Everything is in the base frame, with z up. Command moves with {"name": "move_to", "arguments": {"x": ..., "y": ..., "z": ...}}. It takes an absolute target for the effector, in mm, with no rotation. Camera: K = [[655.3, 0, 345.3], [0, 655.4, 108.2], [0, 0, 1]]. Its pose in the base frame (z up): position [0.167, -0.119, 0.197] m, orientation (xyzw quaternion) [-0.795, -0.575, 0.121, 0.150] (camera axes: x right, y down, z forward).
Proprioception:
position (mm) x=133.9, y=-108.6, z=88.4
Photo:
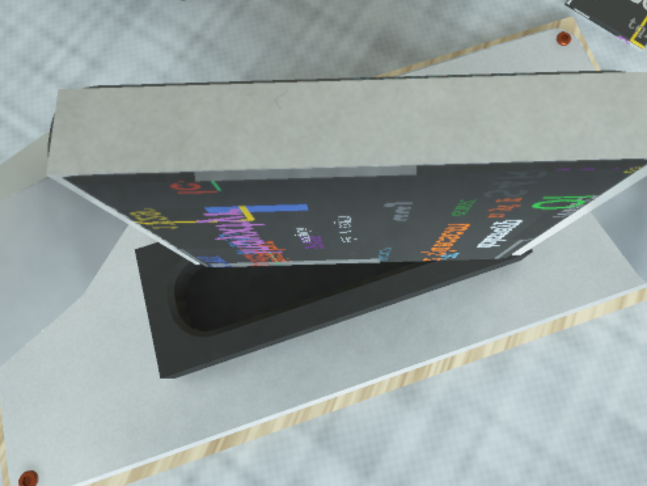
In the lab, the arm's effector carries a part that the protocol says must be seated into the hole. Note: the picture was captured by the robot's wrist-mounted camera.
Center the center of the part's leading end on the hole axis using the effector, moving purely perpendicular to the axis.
{"name": "move_to", "arguments": {"x": 133.3, "y": -114.9, "z": 88.4}}

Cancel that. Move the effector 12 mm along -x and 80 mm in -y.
{"name": "move_to", "arguments": {"x": 121.9, "y": -188.6, "z": 88.4}}
